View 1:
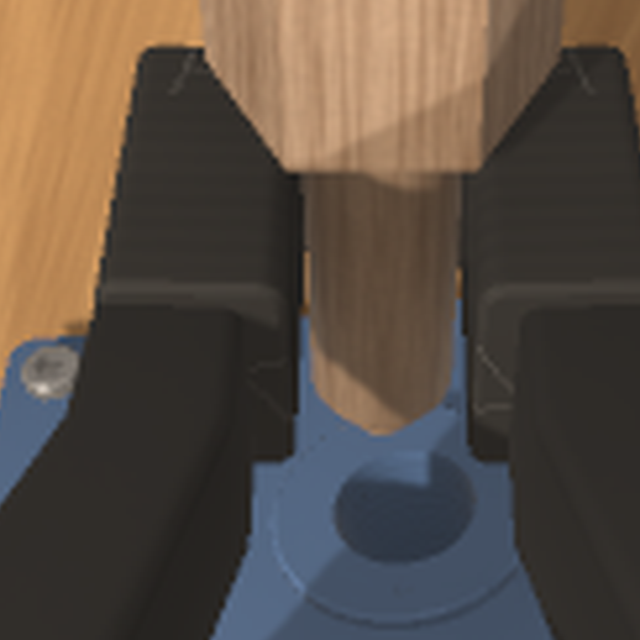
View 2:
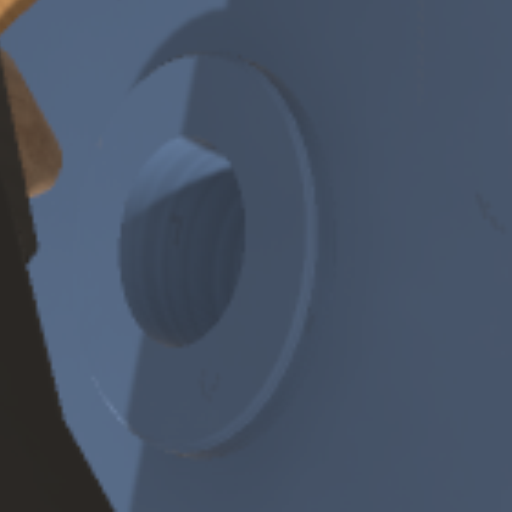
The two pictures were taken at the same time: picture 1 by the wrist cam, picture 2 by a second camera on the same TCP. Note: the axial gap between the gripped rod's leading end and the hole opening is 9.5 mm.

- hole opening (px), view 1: x=404, y=505
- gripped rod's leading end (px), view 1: x=382, y=418
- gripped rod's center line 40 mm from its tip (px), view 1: x=382, y=51
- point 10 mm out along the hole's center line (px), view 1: x=383, y=435
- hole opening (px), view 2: x=179, y=238
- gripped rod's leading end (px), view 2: x=40, y=162
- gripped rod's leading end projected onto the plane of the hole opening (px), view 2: x=169, y=205
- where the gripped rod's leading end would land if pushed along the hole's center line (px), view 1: x=401, y=485
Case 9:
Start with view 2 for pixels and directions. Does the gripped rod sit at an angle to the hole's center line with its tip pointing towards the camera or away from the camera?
away
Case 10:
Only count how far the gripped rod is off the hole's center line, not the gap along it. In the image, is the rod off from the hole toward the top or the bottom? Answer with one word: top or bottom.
top
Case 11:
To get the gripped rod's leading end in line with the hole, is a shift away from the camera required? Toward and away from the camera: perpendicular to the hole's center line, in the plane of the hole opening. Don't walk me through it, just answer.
no
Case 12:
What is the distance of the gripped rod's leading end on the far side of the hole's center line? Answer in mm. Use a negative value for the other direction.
+2
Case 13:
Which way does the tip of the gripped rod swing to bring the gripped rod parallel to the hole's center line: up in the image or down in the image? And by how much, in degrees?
up, 3°
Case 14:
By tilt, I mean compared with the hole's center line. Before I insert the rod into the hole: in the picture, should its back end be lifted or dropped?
Dropped
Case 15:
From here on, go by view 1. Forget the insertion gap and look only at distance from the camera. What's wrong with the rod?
Too far from the camera.
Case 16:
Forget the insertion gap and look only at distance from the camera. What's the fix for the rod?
Move it toward the camera.
